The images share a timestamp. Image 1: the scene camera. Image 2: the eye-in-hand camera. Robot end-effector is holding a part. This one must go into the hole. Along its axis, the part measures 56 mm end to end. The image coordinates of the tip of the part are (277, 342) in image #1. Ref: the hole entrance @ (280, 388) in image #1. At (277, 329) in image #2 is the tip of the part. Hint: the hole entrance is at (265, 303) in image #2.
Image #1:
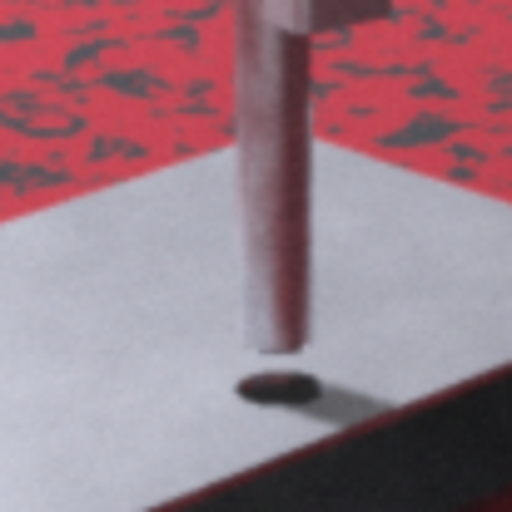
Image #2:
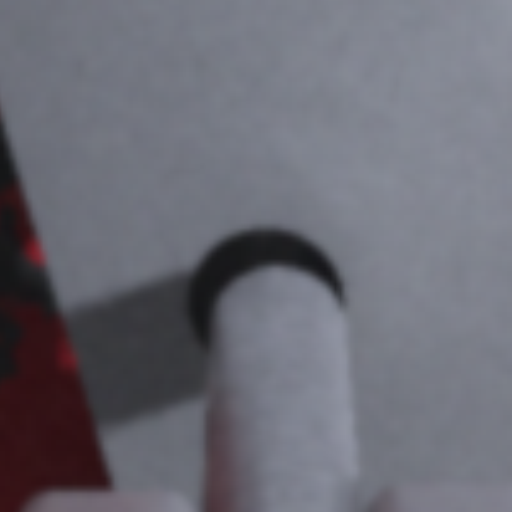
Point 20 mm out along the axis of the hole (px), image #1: (277, 227)
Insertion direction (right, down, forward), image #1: [0.02, 0.97, 0.23]
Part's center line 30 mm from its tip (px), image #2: (280, 486)
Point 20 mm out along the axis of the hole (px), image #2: (266, 398)
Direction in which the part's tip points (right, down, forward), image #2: [0.00, -0.32, 0.95]
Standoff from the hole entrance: 5.5 mm
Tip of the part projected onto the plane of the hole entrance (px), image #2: (276, 304)
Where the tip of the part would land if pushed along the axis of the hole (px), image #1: (278, 386)
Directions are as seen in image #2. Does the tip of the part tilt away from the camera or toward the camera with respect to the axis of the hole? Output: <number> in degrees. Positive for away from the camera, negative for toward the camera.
0
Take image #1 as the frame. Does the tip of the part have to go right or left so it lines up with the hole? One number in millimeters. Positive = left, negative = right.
-0.3
